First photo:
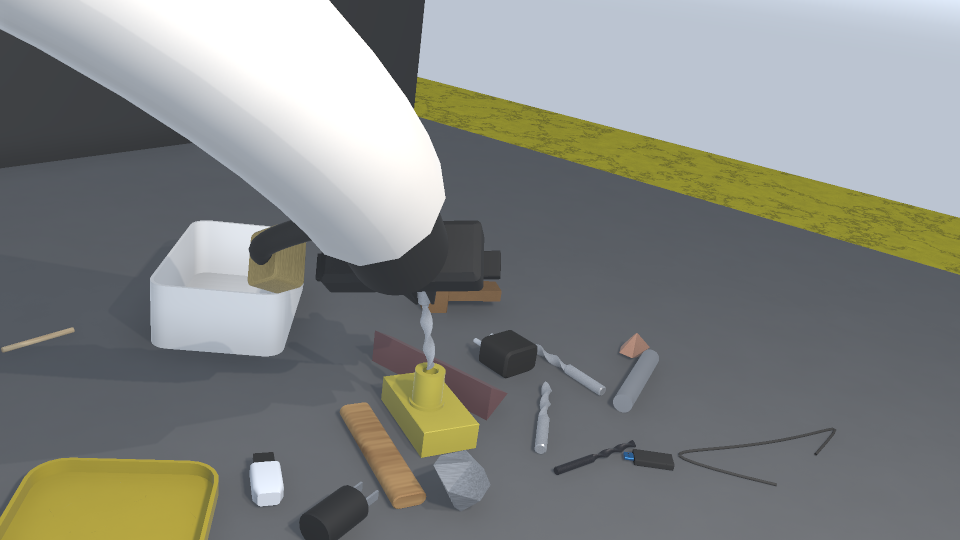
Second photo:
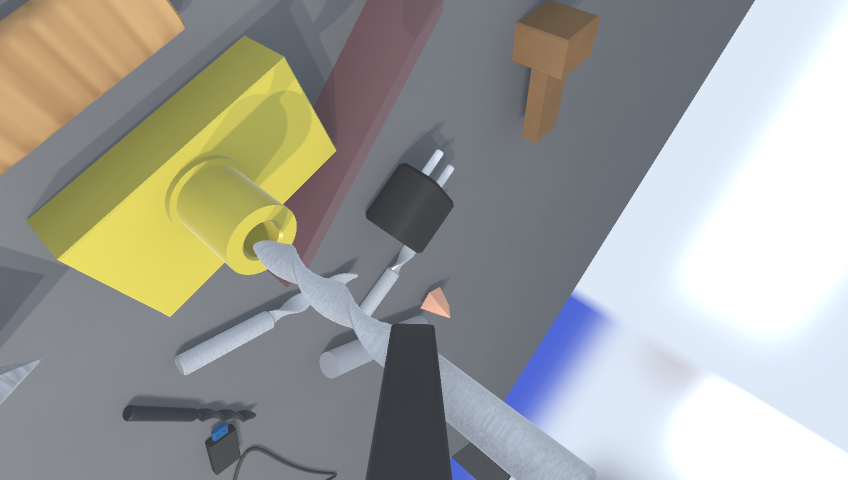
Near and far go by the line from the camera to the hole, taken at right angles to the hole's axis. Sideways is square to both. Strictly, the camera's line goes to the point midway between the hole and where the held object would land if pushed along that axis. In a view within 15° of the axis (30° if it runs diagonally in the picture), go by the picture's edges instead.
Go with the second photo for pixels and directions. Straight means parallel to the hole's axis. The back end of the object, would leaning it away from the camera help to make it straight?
Yes
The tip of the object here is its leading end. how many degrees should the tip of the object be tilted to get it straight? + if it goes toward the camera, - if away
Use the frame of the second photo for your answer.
+11°
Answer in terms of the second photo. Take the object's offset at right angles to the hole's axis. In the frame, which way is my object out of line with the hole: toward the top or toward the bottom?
bottom
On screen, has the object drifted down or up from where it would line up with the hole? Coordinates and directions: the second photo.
Down
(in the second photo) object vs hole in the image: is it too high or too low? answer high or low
low
